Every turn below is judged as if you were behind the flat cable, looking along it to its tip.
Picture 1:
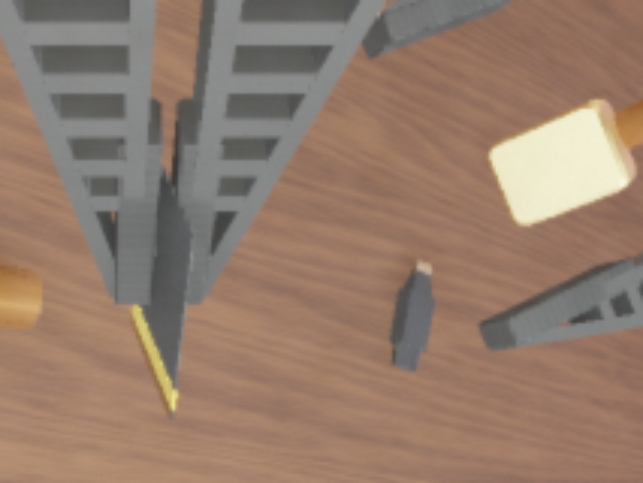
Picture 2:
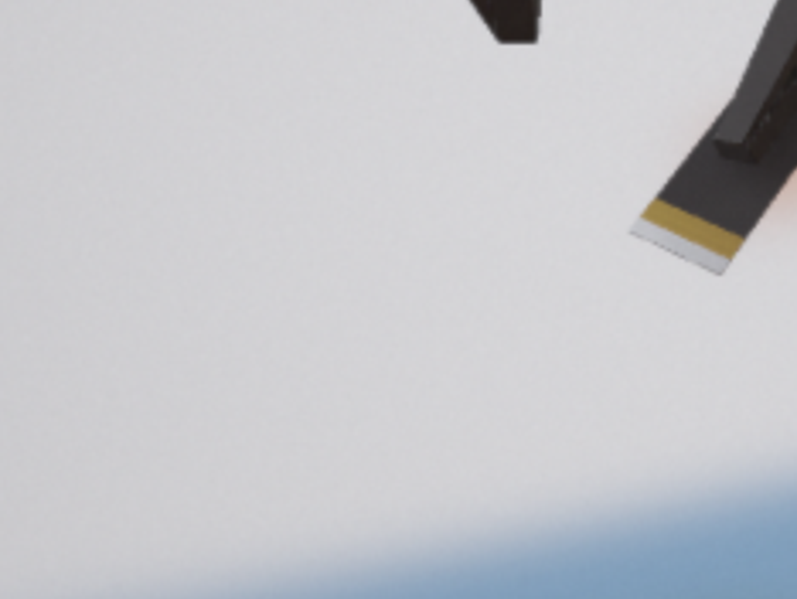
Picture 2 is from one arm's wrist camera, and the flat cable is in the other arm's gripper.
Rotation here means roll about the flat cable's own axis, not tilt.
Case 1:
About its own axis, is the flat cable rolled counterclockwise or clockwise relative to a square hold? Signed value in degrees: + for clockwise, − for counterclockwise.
-17

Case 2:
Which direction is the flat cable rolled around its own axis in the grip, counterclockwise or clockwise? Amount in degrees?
Counterclockwise, 17°

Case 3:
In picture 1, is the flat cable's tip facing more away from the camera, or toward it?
Away
